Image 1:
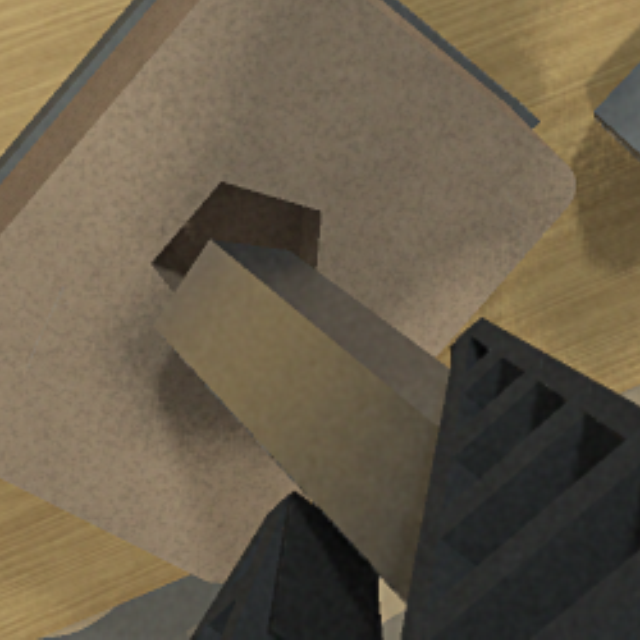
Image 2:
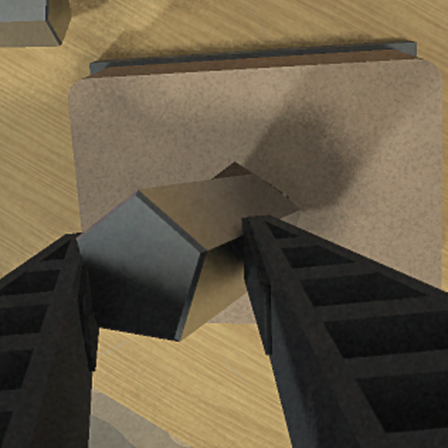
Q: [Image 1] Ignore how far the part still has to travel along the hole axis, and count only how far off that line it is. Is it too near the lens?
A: No
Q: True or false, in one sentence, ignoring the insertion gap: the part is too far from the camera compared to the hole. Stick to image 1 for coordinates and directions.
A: True, it is too far from the camera.
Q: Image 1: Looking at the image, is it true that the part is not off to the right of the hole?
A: Yes
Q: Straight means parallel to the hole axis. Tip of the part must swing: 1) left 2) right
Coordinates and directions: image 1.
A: 2
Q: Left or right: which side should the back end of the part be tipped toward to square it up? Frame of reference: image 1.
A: Left
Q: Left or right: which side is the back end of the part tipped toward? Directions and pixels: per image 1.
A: Right
